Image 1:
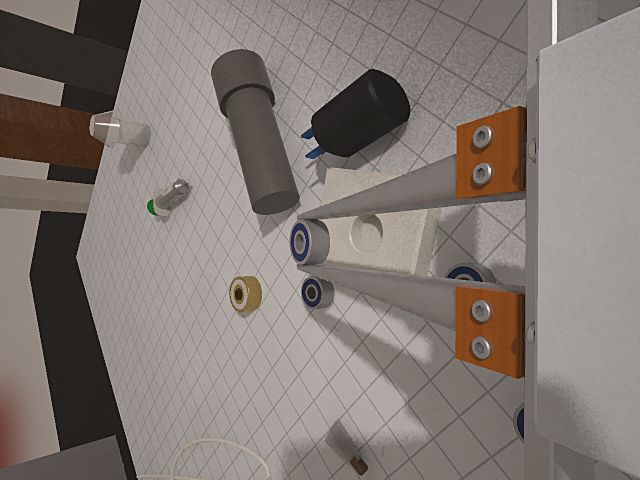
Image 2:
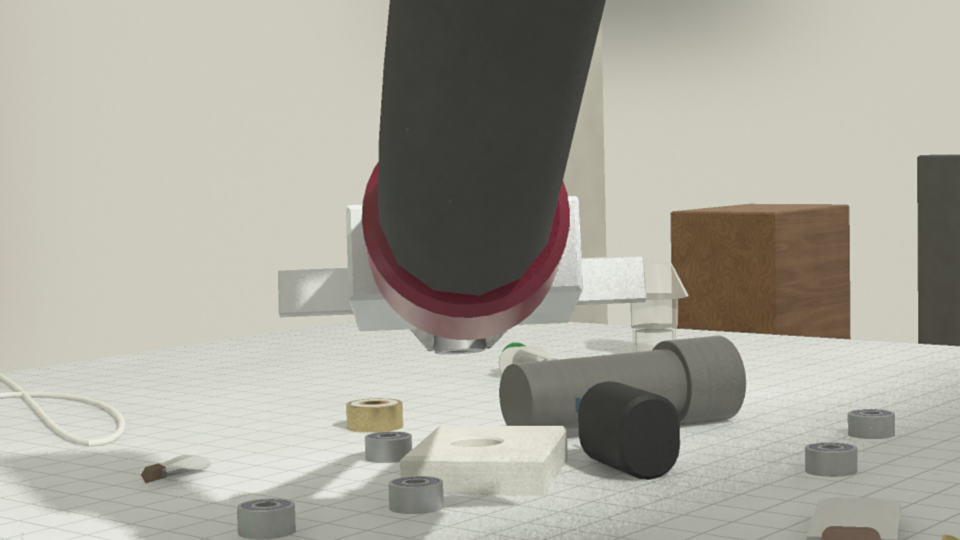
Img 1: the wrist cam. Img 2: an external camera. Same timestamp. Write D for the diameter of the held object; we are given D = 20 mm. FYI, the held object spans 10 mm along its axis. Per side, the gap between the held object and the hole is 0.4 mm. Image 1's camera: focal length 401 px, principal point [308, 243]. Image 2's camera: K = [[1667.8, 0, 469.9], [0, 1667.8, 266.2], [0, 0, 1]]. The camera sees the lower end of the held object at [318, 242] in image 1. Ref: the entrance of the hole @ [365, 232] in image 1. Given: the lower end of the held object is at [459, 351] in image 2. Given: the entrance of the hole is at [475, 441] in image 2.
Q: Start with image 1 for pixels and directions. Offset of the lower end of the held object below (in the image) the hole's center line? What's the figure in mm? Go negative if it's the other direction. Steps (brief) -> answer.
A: Leading end at [318, 242], hole at [365, 232]
Gap along the axis ≈ 36.1 mm
Pushed straight in, it lands at [368, 243]
Its miss has a component of 10.3 px down in the image
Scale that way ≈ 1.94 px/mm
Offset = 10.3 / 1.94 = 5.3 mm
Final answer: +5.3
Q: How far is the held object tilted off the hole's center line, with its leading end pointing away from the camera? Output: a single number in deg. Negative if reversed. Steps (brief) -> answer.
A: If it were straight, the held object would be seen about 45° from end-on
It's seen about 59° from end-on
Its back end leans 59 - 45 = 14° away from the camera, so its leading end points toward the camera
Final answer: -14
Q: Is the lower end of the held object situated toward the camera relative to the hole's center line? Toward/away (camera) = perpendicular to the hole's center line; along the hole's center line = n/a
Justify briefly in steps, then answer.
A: Image 1: leading end at [318, 242], hole at [365, 232]
Image 2: leading end at [459, 351], hole at [475, 441]
Let g be the gap along the axis, d the offset away from image 1's camera, and s the offset downward in image 1
s ≈ 5.3 mm
In image 1 it looks 20.9 mm out along the axis: 0.62 g + 0.78 d - 0.02 s = 20.9
In image 2 it looks 35.2 mm out along the axis: 0.98 g + 0.18 d = 35.2
Solving: g = 36.3 mm, d = -1.9 mm
Final answer: Yes
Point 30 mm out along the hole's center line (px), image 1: [324, 230]
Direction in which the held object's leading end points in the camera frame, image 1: [0.87, -0.01, 0.50]
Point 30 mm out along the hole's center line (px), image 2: [473, 366]
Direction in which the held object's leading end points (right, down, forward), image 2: [0.06, 0.99, -0.15]
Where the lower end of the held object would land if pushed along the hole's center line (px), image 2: [462, 442]
